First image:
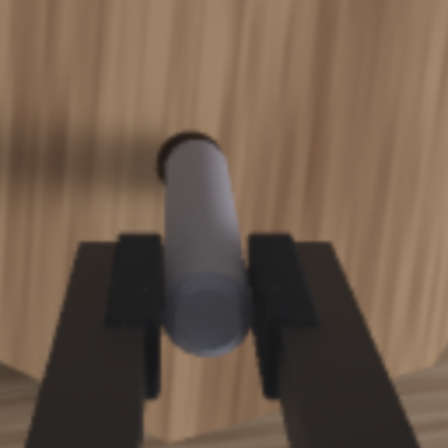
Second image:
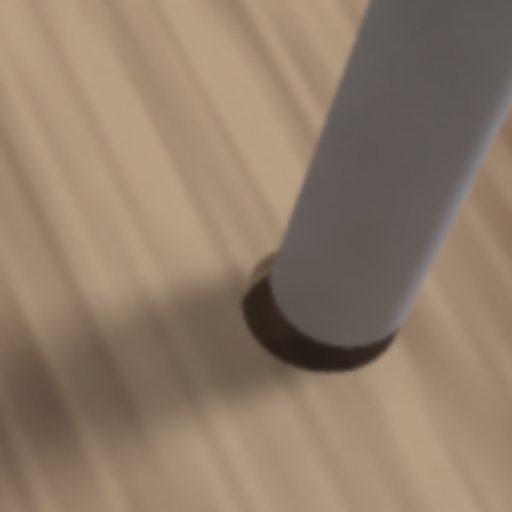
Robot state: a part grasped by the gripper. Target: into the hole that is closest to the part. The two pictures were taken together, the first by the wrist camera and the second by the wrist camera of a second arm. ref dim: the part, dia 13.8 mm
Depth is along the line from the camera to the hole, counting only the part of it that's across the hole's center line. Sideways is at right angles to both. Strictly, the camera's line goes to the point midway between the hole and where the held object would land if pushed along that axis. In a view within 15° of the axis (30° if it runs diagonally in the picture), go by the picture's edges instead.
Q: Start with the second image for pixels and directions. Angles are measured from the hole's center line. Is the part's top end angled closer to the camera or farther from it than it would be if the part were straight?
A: It's angled closer to the camera.
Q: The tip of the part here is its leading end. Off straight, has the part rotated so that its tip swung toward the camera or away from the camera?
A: Away from the camera
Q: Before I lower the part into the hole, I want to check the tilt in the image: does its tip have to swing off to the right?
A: Yes
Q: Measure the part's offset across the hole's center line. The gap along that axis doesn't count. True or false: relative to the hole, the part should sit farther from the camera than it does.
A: False
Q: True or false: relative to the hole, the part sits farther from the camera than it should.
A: True
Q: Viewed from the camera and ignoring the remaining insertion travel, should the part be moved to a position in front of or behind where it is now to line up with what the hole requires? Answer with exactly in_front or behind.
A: in_front
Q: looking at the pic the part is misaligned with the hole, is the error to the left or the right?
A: to the right
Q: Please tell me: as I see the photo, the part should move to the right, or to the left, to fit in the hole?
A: To the left
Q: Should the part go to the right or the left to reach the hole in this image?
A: The left
